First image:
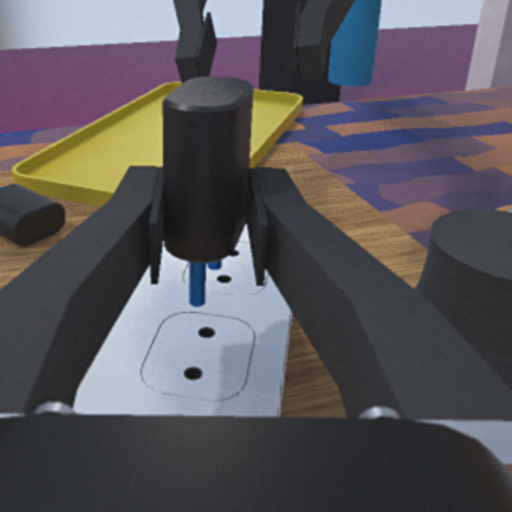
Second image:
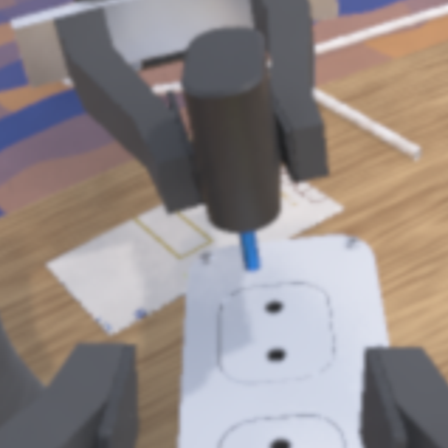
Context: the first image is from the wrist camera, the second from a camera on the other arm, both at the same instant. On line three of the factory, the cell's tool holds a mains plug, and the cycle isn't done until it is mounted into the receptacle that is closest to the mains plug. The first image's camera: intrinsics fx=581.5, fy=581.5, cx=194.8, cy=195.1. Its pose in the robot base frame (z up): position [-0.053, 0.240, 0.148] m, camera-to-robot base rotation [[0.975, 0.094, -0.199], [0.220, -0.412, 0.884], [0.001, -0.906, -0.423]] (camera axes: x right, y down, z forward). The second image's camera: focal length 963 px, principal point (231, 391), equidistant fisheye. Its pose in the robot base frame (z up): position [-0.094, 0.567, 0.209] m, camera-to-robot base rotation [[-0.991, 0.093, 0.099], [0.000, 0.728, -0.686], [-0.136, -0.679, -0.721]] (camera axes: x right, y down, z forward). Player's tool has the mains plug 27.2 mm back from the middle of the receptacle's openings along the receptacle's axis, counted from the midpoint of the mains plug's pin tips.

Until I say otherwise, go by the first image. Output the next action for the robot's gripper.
Roll the mains plug 3° counterclockwise, as seen from its back end. Move the mains plug 1.6 mm left and 4.5 mm to the far side. Then guide it straight in.

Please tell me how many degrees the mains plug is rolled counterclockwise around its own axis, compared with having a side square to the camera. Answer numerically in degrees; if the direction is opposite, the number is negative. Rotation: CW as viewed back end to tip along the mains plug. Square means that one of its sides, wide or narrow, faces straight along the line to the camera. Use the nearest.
-14

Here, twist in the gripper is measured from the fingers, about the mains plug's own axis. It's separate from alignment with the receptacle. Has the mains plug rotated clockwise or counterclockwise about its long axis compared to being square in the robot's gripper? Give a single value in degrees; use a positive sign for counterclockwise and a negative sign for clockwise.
-15
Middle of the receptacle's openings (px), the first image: (200, 351)
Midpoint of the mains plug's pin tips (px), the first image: (206, 284)
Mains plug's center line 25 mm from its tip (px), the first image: (207, 202)
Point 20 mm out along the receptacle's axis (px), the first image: (200, 297)
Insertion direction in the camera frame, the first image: [0.00, 0.91, 0.42]
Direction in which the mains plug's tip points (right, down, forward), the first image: [-0.01, 0.91, 0.40]
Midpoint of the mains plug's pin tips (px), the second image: (253, 243)
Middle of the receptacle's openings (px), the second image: (275, 330)
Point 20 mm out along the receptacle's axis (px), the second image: (267, 274)
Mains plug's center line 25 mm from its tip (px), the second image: (240, 163)
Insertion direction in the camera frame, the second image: [0.14, 0.68, 0.72]
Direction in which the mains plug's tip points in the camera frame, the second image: [0.14, 0.66, 0.74]
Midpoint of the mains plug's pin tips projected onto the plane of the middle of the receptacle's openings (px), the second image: (265, 321)
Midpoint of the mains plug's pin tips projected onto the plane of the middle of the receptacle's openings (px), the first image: (205, 362)

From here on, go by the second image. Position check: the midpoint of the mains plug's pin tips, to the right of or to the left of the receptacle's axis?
Left

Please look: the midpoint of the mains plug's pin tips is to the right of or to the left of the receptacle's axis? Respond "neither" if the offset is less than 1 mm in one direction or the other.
Left

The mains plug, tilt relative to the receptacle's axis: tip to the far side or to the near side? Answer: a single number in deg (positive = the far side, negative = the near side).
1

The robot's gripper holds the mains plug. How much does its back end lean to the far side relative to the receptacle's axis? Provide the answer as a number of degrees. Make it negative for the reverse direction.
-1
